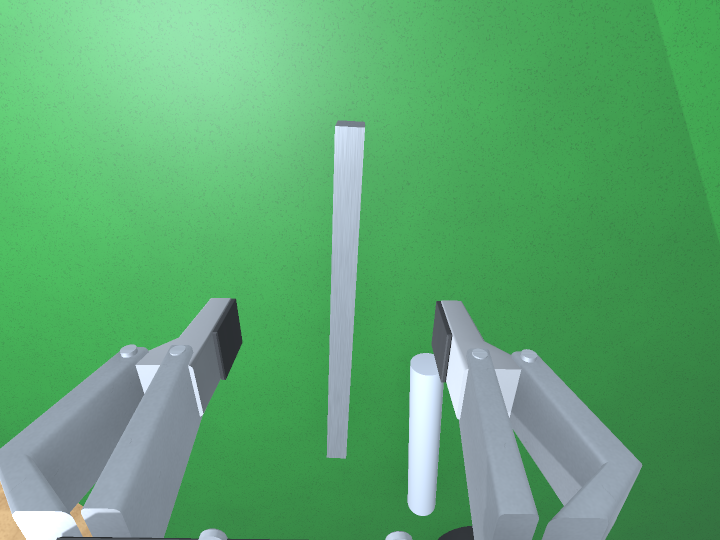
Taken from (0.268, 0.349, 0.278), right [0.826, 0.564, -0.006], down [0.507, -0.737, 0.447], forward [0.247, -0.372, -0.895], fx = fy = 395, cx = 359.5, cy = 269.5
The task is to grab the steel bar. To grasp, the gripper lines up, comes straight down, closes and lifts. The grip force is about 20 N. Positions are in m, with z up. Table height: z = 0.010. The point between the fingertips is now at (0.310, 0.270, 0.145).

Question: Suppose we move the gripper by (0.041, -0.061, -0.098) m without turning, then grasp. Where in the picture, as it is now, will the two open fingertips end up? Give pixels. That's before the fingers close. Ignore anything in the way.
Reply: (292, 329) and (402, 330)

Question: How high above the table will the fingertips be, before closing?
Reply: 0.036 m

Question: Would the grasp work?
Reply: No.

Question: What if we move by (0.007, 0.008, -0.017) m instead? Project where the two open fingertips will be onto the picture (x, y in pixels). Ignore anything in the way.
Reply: (272, 293) and (451, 295)

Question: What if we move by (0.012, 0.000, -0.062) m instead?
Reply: (291, 267) and (432, 269)

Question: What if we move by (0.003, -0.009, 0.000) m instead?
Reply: (237, 339) and (426, 341)

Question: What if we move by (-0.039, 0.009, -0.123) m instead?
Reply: (244, 176) and (365, 178)

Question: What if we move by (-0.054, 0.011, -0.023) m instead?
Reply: (148, 207) and (338, 209)

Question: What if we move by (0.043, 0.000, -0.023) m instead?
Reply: (333, 336) and (495, 338)

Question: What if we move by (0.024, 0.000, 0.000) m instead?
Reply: (290, 347) and (477, 349)

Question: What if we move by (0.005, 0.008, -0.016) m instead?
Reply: (268, 292) and (447, 295)
